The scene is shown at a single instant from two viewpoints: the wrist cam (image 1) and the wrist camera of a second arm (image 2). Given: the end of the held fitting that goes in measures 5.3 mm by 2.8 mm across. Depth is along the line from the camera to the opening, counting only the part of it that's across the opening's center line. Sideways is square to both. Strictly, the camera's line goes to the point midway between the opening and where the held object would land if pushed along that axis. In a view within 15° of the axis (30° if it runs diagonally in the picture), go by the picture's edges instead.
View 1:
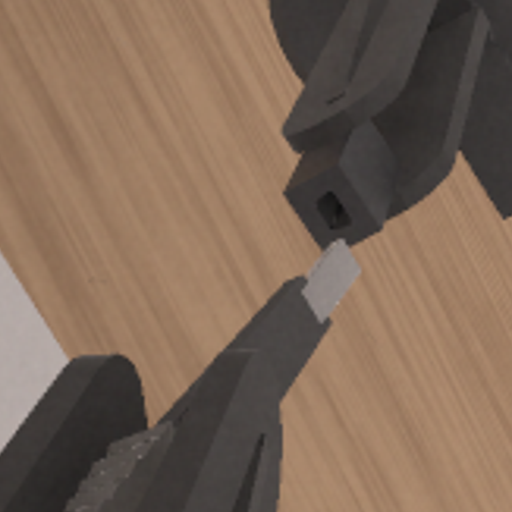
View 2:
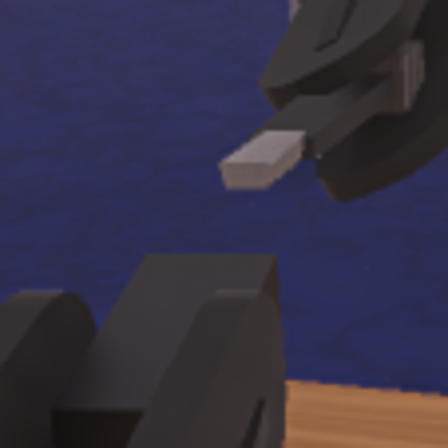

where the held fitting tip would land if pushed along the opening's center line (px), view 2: [199, 257]
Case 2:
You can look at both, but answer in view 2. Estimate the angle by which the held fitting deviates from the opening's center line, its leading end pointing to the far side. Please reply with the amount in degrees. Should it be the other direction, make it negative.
-8
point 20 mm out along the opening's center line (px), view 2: [266, 199]
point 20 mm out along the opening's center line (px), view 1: [306, 277]
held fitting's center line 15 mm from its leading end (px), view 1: [297, 316]
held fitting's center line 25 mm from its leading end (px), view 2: [315, 120]
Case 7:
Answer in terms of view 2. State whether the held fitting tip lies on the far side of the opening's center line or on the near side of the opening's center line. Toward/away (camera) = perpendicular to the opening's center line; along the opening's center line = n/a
near side
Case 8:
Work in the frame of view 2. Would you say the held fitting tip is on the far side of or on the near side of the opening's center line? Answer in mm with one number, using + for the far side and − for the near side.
-3.2
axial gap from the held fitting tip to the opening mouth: 16.7 mm
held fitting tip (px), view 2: [245, 176]
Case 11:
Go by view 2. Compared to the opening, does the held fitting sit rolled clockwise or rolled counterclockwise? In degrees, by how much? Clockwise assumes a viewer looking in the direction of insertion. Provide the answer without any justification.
2° clockwise
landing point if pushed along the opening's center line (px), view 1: [362, 204]
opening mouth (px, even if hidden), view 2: [215, 299]
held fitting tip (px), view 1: [343, 257]
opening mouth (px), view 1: [332, 212]
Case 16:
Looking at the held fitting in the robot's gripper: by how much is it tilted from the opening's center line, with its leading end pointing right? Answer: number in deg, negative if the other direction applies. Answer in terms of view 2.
-9
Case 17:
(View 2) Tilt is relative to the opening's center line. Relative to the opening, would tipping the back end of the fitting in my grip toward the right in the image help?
No
